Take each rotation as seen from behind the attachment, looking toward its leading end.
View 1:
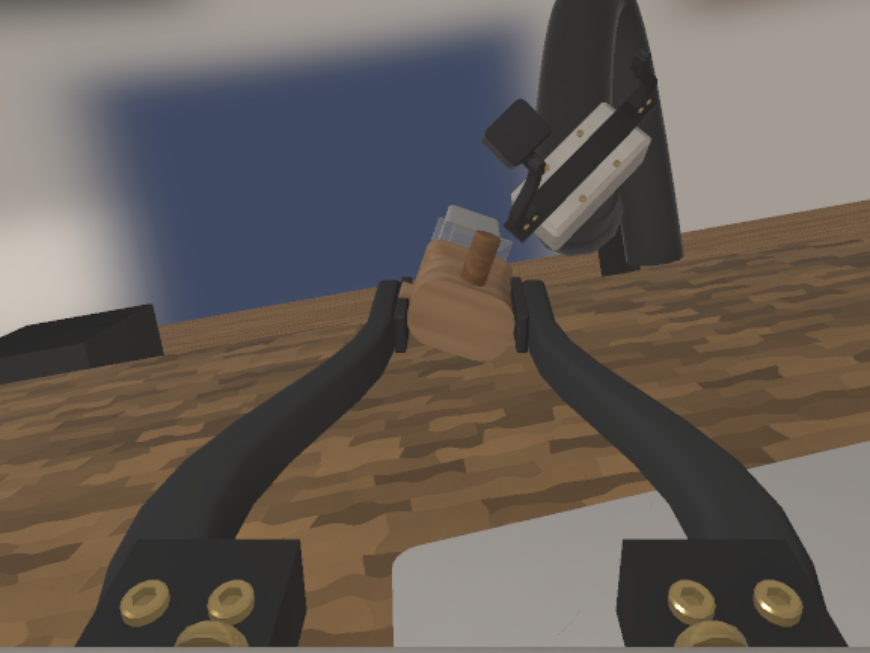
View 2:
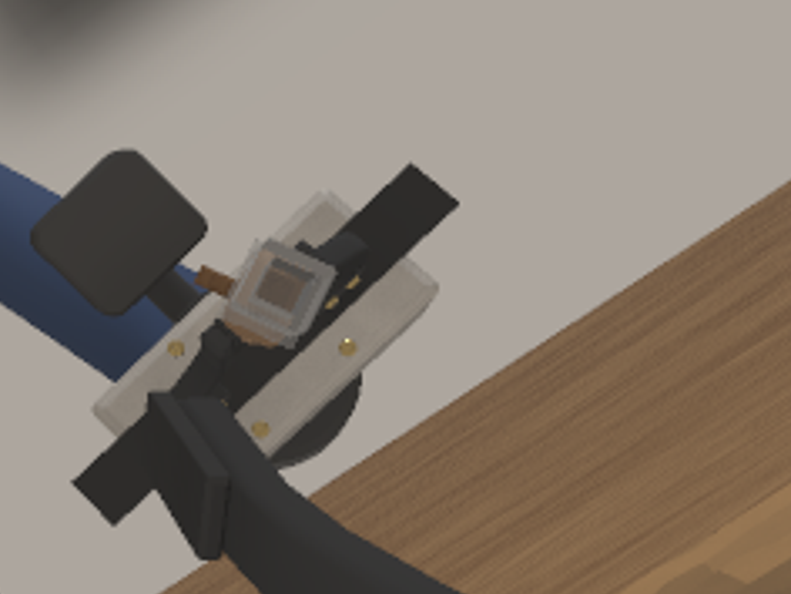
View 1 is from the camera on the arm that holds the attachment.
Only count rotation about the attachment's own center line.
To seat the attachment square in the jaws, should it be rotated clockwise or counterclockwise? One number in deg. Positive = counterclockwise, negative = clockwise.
+19
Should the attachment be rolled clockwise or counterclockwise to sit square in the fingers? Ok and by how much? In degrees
19 degrees counterclockwise
